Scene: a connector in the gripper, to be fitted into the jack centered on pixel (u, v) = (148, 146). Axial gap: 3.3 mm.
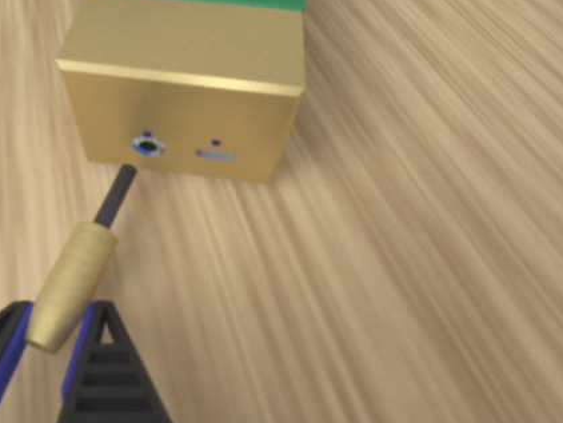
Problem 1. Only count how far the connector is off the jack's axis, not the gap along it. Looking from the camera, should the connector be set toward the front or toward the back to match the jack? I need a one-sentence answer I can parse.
It should be set toward the front.

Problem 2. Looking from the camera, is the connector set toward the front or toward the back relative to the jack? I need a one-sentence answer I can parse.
It is set toward the back.

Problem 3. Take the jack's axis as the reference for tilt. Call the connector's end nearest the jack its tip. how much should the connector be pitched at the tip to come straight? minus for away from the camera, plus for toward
+3°

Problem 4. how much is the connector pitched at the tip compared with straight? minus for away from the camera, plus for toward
-3°

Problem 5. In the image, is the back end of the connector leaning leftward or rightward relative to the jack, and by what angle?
Leftward, 11°

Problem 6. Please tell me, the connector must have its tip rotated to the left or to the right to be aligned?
To the left.
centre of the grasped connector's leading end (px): (130, 167)
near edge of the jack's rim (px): (149, 141)
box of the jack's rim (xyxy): [138, 140, 157, 151]
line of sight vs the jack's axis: 57 degrees
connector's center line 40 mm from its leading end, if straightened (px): (82, 357)
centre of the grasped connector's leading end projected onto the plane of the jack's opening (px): (133, 155)
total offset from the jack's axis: 6.2 mm
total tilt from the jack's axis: 11 degrees
